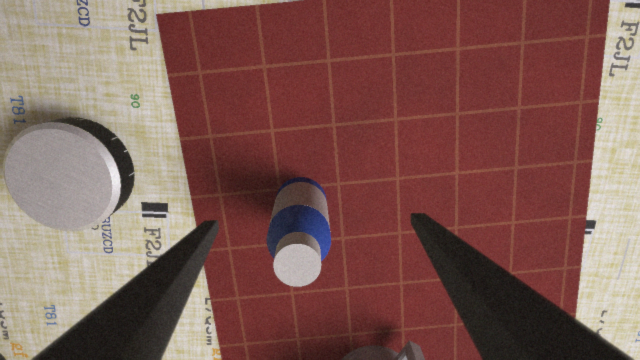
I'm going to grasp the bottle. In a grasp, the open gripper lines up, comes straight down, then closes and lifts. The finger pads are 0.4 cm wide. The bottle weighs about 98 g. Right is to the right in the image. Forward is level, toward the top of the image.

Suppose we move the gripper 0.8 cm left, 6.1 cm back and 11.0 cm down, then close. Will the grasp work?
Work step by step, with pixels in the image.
Open fingertips: (248, 244) and (352, 241)
Their height above the table: 8.2 cm
Way in: clear.
The fingers overlap it by 3.0 cm from their tips.
Width at the pads: 3.8 cm
Once gripped, the pads press on it about 25° from head-on.
Weight: about 98 g
Center of mass: (299, 223), 0.1 cm horizontally from the middle of where it's gripped
The pads can hold that.
Answer: Yes

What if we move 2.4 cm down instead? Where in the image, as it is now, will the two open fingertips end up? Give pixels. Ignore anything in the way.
(231, 202) and (396, 197)

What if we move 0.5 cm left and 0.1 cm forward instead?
(205, 221) and (397, 214)

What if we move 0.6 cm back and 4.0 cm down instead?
(238, 201) and (388, 196)

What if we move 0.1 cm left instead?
(216, 224) and (408, 217)

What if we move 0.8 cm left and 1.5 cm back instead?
(200, 261) and (387, 255)

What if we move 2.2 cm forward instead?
(213, 164) and (415, 157)

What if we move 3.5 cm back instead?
(225, 309) and (404, 302)
